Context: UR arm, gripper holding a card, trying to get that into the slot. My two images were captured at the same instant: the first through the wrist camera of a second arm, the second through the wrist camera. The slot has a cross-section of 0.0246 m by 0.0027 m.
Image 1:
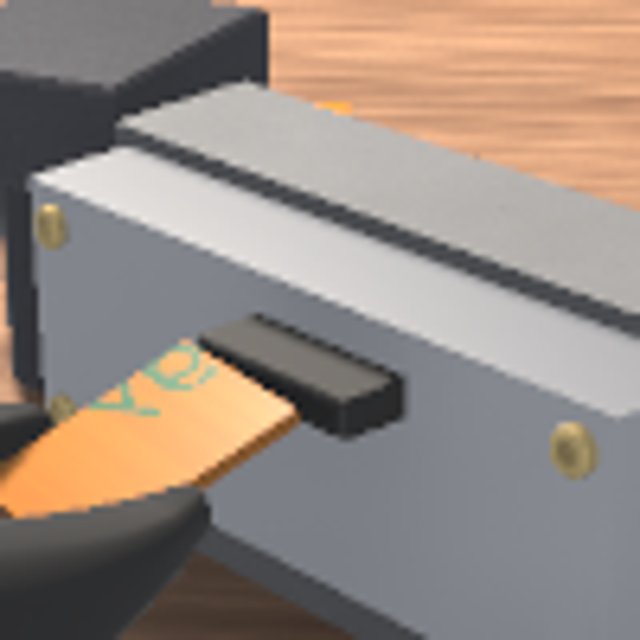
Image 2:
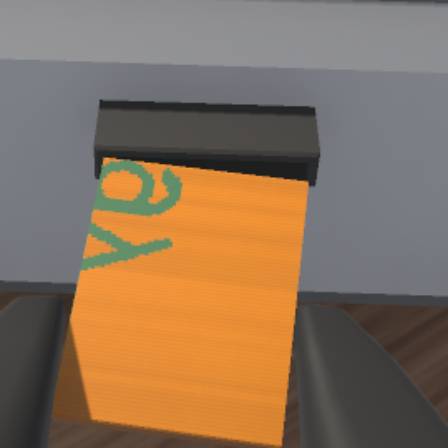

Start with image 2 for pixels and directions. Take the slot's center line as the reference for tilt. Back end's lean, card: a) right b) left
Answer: b
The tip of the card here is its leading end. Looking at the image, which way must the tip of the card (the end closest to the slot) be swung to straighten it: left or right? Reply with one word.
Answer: left
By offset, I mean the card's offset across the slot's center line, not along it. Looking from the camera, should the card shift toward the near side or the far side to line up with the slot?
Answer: Far side
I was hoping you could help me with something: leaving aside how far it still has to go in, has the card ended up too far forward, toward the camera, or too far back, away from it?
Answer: forward
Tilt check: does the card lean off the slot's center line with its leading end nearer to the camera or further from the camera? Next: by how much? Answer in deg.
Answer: Nearer, 19°
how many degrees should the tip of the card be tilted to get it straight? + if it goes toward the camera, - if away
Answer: -19°
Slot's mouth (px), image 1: (267, 387)
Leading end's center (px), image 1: (243, 380)
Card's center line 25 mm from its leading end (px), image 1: (72, 495)
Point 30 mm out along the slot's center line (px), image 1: (63, 464)
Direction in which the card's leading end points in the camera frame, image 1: [0.82, -0.56, 0.14]
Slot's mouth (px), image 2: (205, 168)
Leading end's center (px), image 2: (205, 173)
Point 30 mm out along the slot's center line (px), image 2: (204, 357)
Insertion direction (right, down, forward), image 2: [0.03, -0.70, 0.72]
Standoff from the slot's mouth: 3 mm
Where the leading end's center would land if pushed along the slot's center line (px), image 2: (205, 154)
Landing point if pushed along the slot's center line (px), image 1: (266, 371)
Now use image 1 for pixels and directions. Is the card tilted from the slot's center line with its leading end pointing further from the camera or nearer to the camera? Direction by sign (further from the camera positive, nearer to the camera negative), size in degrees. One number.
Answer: -15
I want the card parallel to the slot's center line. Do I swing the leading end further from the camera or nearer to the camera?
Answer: Further
